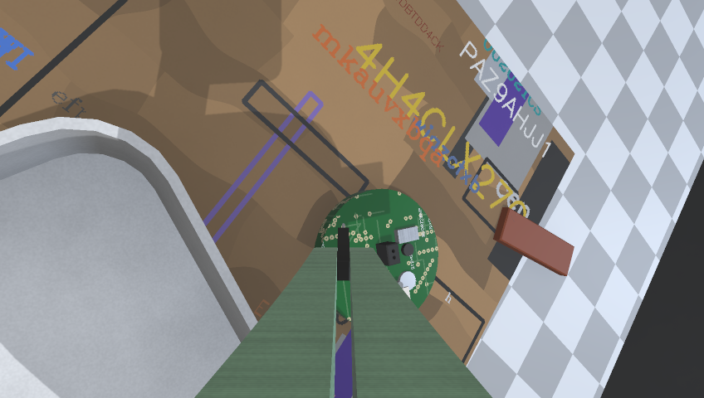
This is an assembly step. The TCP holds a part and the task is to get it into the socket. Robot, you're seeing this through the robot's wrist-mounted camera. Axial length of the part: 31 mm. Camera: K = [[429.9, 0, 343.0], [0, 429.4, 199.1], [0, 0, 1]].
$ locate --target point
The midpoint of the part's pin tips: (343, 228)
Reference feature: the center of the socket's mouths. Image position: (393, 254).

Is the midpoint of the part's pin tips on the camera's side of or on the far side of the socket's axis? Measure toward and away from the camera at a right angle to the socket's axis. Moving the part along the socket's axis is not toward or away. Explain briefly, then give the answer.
Tip at (343, 228), socket at (393, 254)
Gap along the axis ≈ 6.8 mm
Pushed straight in, it lands at (334, 227)
Its miss has a component of 62.0 px towards the camera
Scale that way ≈ 2.34 px/mm
Offset = 62.0 / 2.34 = 26.5 mm
=> camera's side
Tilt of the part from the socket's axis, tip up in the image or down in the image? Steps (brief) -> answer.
Tip at (343, 228)
30 mm back along its center line: (343, 269)
If it were straight, that would be at (393, 231)
The difference has a component of 43.7 px down in the image
At about 3.63 px/mm, that's 43.7 / 3.63 = 12.0 mm
Its back end leans asin(12.0 / 30) = 24° that way, so its tip points up in the image
=> up
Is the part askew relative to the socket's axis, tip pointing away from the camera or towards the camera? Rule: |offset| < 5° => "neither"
away
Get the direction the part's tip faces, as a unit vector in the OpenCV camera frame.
[0.00, -0.32, 0.95]
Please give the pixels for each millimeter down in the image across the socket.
2.6
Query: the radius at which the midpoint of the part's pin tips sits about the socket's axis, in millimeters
27.4 mm
